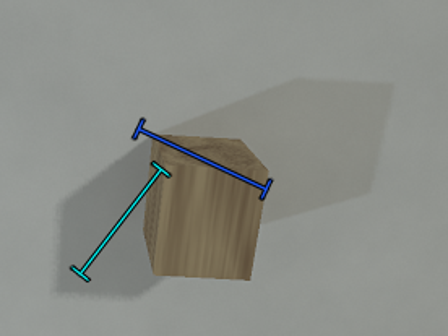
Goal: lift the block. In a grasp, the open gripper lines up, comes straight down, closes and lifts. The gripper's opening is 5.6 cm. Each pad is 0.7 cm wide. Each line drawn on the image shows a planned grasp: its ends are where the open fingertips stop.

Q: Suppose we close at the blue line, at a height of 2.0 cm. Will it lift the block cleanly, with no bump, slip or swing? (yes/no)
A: yes
